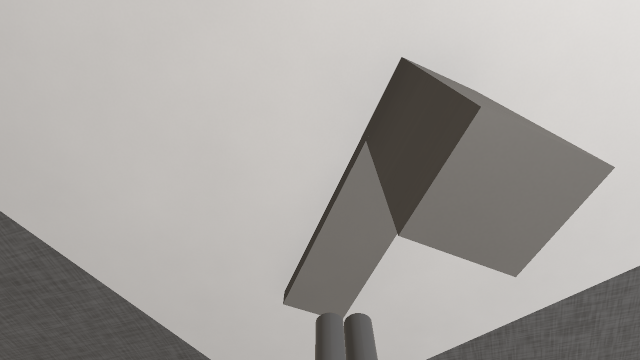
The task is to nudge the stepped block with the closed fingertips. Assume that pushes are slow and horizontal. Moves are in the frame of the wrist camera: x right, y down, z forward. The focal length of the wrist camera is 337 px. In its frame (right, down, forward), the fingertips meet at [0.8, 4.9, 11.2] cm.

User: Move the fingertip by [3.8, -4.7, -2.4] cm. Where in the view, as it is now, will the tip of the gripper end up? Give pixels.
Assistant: [497, 186]

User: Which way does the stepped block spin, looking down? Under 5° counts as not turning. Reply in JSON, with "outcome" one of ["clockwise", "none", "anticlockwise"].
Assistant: {"outcome": "none"}

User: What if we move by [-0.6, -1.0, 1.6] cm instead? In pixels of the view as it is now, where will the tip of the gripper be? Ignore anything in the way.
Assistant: [324, 281]

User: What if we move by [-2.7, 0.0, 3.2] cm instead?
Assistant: [273, 294]
